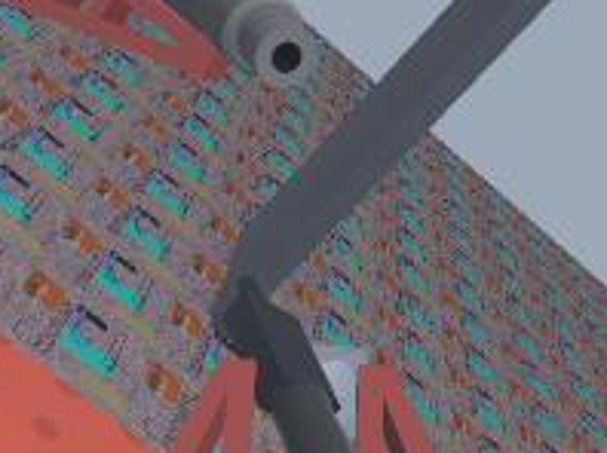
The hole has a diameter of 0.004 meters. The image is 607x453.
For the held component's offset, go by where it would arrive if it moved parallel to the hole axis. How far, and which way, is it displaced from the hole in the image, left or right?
10.2 mm left

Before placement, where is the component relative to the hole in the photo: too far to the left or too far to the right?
It's too far to the left.

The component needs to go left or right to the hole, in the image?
Right

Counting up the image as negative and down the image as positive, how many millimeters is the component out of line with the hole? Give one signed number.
+22.5 mm

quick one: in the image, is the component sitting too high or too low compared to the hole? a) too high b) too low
b

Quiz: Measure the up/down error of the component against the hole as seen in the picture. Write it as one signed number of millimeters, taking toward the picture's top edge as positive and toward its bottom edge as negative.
-22.5 mm

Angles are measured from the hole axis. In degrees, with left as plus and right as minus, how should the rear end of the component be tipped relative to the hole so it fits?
-6°
